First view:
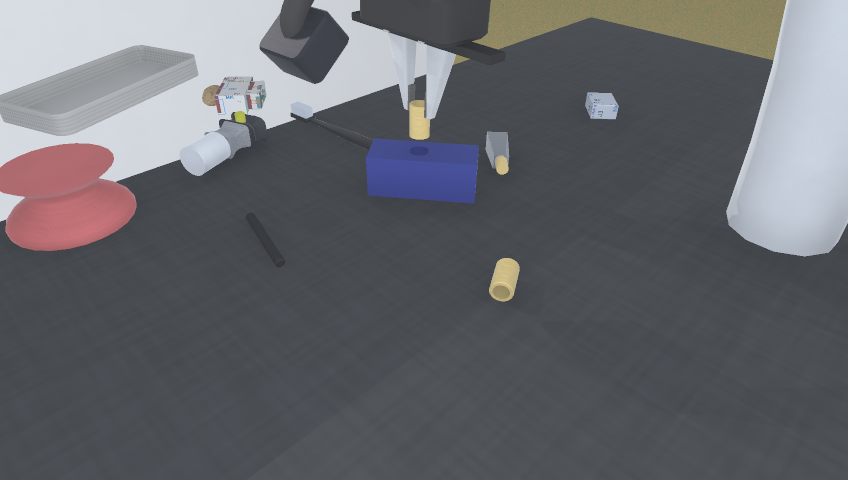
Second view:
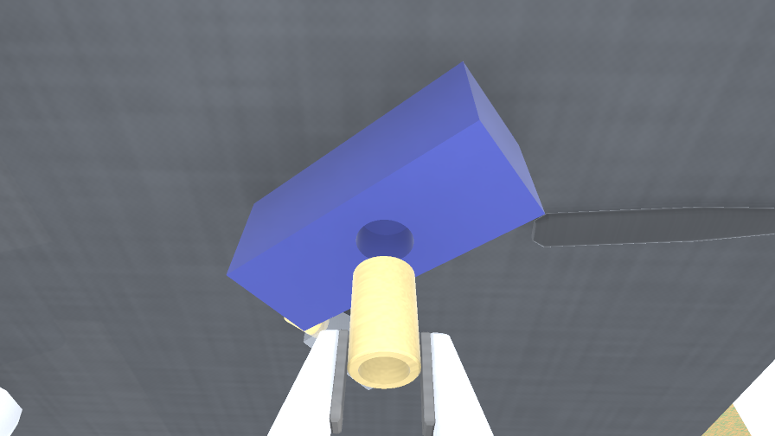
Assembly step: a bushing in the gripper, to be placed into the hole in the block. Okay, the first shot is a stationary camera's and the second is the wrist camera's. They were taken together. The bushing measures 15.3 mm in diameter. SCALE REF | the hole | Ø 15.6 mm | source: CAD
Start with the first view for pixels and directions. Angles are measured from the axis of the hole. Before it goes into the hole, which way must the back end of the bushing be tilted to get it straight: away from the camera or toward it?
The back end must be tilted 2.1° toward the camera.

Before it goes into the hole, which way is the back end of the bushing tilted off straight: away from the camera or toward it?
The back end is tilted 2.1° away from the camera.

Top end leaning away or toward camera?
away
